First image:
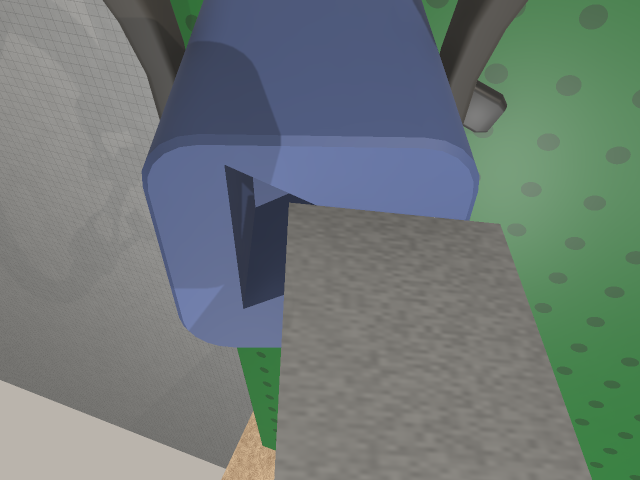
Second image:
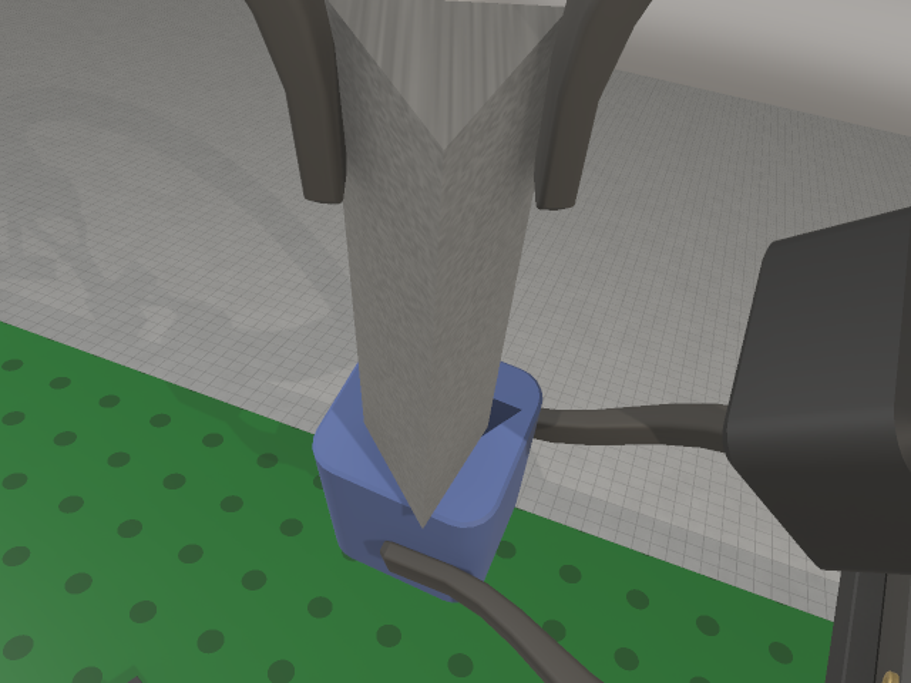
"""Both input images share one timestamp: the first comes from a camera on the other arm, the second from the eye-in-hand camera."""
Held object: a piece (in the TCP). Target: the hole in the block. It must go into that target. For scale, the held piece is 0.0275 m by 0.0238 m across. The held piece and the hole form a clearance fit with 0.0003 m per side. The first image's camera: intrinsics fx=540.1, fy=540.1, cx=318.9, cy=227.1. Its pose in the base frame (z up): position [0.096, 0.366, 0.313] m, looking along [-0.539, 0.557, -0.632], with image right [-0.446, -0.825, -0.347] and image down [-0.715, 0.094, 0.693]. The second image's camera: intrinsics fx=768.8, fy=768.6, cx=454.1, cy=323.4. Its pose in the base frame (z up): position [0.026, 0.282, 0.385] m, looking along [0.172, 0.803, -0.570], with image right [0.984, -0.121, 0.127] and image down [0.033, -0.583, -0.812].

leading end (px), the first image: [383, 255]
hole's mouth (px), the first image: [295, 247]
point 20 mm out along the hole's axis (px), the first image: [289, 380]
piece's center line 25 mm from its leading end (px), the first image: [404, 431]
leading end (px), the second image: [424, 457]
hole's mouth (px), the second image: [450, 415]
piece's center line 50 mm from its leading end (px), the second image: [431, 329]
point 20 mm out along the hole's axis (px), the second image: [453, 369]
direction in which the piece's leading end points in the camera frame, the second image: [-0.05, 0.56, 0.82]
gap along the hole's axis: 0.7 mm
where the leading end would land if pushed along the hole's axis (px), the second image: [424, 459]
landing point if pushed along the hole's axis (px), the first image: [382, 252]

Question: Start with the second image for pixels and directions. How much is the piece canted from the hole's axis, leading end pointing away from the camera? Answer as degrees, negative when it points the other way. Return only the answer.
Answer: 1

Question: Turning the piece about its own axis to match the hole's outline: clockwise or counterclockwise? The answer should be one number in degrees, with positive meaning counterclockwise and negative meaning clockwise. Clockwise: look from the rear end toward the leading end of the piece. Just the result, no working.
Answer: -23

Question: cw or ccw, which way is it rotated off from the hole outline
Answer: ccw

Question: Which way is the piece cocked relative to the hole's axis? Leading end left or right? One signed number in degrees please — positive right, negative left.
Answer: -1

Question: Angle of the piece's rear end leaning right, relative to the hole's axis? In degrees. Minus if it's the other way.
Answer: 1

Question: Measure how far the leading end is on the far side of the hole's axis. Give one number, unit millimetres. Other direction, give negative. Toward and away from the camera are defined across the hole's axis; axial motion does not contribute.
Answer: -10.8

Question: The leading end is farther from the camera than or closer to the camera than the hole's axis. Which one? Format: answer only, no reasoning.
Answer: closer

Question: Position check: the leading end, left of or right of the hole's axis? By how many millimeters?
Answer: left, 5.3 mm

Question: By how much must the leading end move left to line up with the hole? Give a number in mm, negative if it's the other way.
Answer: -5.3

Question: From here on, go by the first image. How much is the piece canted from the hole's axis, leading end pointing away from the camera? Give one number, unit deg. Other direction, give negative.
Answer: 1
